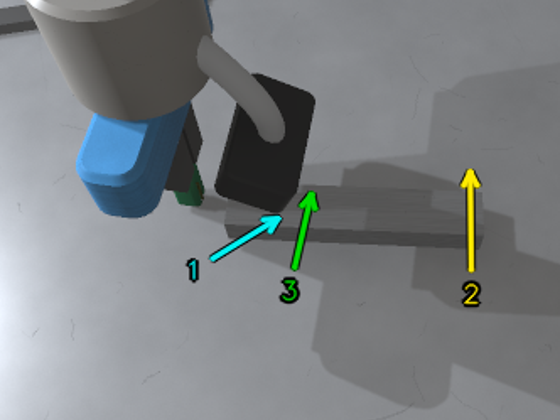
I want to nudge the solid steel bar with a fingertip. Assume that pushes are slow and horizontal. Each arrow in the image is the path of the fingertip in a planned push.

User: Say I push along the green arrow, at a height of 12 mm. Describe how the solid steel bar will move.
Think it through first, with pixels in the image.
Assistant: The push goes from [294, 267] to [311, 194].
In the image, it goes mostly up.
The center of mass is at [354, 215].
The push's line passes left of the center of mass.
Pushing up, left of the center of mass, turns it clockwise.
Answer: It slides, and turns clockwise by about 25° (seen from above).
